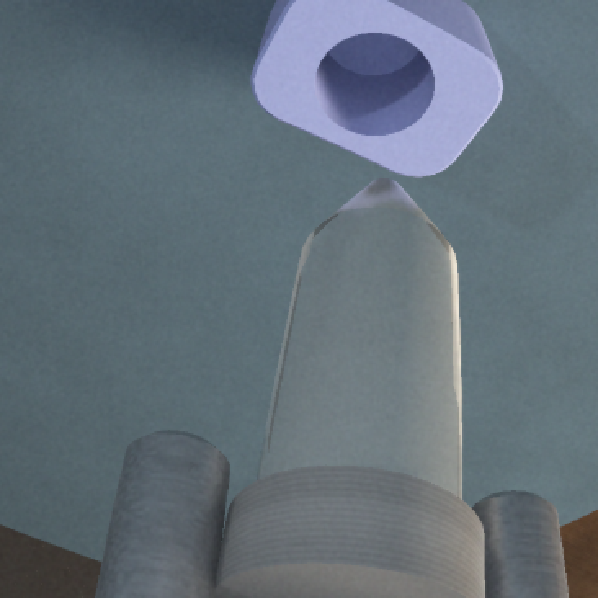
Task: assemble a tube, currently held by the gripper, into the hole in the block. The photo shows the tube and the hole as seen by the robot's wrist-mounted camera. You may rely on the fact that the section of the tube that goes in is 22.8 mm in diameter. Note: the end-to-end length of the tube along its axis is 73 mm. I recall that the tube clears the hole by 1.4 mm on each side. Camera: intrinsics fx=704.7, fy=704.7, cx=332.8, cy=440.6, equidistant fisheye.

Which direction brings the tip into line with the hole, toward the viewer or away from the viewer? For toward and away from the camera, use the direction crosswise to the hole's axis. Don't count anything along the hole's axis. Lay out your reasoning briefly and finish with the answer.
Tip at (384, 192), hole at (374, 86)
Gap along the axis ≈ 43.4 mm
Pushed straight in, it lands at (379, 79)
Its miss has a component of 6.9 px toward the viewer
Scale that way ≈ 4.05 px/mm
Offset = 6.9 / 4.05 = 1.7 mm
=> Away
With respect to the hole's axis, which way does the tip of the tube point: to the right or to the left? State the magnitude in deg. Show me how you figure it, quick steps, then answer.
Tip at (384, 192)
50 mm back along its center line: (363, 436)
If it were straight, that would be at (391, 442)
The difference has a component of 27.6 px to the left
At about 8.57 px/mm, that's 27.6 / 8.57 = 3.2 mm
Its back end leans asin(3.2 / 50) = 4° that way, so its tip points to the right
=> Right, 4°
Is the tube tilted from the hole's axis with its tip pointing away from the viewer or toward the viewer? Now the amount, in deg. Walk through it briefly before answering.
Tip at (384, 192)
50 mm back along its center line: (363, 436)
If it were straight, that would be at (391, 442)
The difference has a component of 4.9 px toward the viewer
At about 4.9 px/mm, that's 4.9 / 4.9 = 1.0 mm
Its back end leans asin(1.0 / 50) = 1° that way, so its tip points away from the viewer
=> Away, 1°
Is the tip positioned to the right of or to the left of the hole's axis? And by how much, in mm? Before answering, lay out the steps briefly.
Tip at (384, 192), hole at (374, 86)
Gap along the axis ≈ 43.4 mm
Pushed straight in, it lands at (379, 79)
Its miss has a component of 5.3 px to the right
Scale that way ≈ 4.71 px/mm
Offset = 5.3 / 4.71 = 1.1 mm
=> Right, 1.1 mm
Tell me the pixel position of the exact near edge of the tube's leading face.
(384, 177)
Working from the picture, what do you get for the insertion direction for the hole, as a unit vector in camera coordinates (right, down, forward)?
[0.03, -0.82, 0.57]
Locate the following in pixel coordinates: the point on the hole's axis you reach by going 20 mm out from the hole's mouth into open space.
(376, 131)
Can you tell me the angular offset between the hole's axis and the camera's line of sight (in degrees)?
26°
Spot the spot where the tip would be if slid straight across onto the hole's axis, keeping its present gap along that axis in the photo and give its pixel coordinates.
(378, 200)
